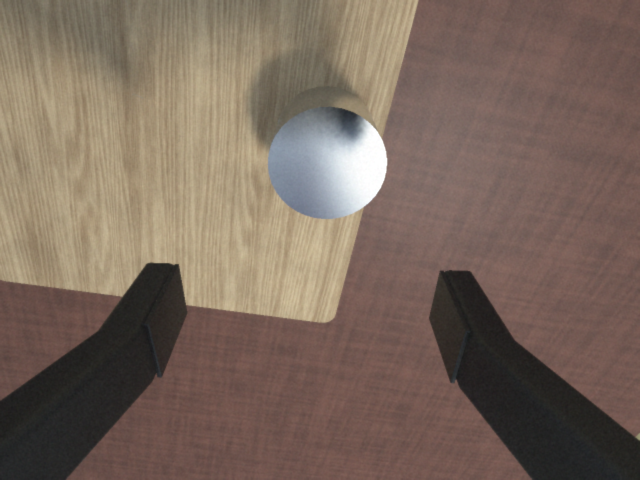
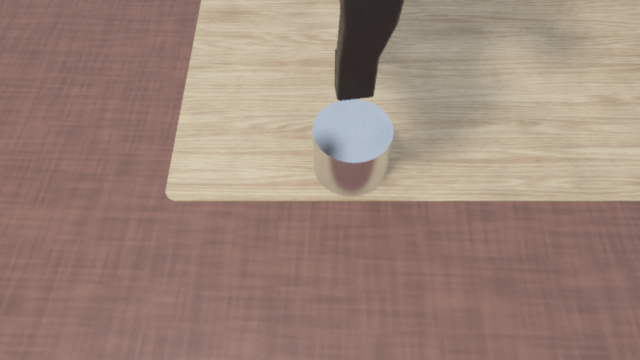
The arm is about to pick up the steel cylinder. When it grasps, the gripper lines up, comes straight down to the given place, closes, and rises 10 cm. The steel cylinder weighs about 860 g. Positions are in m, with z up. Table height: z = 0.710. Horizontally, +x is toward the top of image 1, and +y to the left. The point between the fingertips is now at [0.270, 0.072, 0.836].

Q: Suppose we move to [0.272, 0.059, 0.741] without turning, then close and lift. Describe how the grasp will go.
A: It's held firmly, and lifts cleanly.
